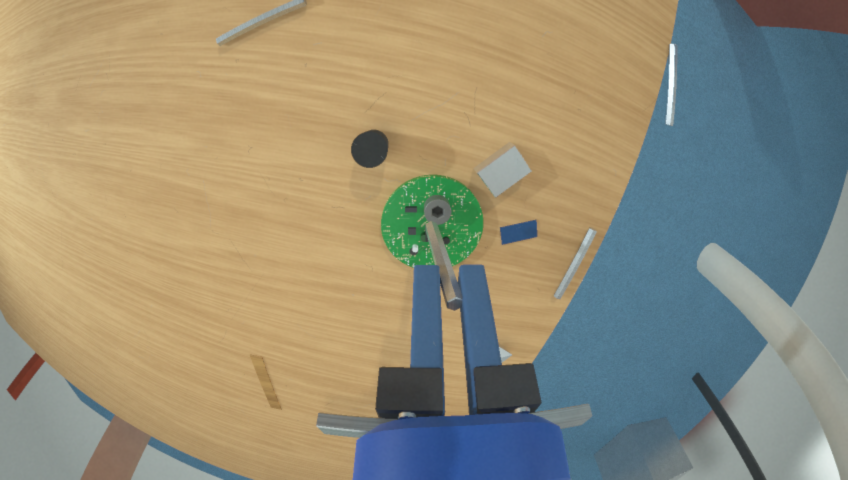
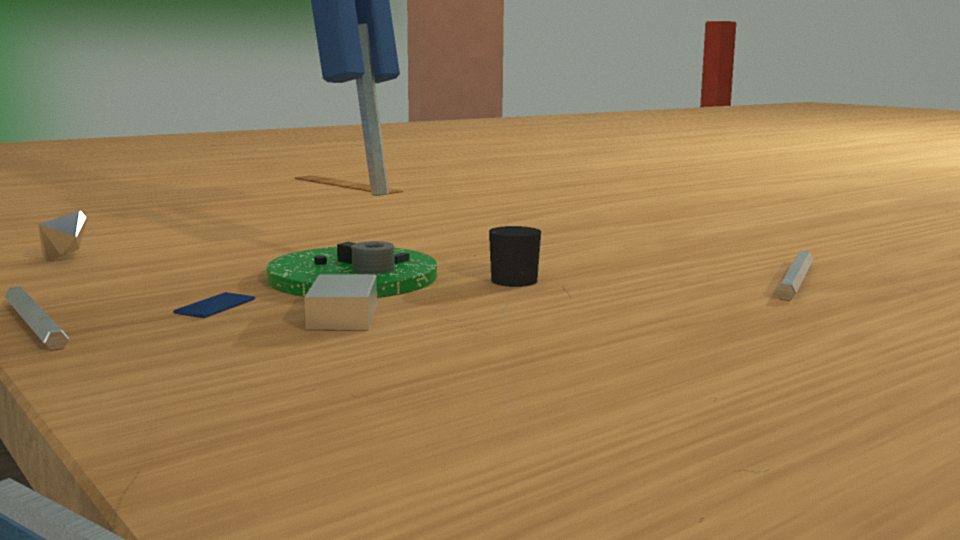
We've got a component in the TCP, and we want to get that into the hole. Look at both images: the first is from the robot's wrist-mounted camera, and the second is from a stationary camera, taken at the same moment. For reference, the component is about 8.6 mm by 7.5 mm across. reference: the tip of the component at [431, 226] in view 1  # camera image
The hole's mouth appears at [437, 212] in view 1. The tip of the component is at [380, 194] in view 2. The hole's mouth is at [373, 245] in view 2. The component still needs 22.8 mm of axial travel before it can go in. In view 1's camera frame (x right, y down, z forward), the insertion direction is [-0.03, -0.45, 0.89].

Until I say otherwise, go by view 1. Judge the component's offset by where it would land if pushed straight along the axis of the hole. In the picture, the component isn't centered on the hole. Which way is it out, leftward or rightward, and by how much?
Leftward, 6.1 mm
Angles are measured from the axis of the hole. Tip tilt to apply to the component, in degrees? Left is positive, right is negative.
-4.7°
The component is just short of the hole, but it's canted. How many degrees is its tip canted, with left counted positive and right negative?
+4.7°
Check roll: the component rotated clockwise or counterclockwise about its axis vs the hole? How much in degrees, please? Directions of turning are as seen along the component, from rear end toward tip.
0.0°
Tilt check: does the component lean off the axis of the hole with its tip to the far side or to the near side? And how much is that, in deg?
4.7° to the near side
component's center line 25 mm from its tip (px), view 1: [437, 246]
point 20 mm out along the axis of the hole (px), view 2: [372, 202]
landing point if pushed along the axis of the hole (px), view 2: [381, 243]
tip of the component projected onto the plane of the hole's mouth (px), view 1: [429, 213]
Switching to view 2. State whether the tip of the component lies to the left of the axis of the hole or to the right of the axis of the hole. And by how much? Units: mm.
3.9 mm right
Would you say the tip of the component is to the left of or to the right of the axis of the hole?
right
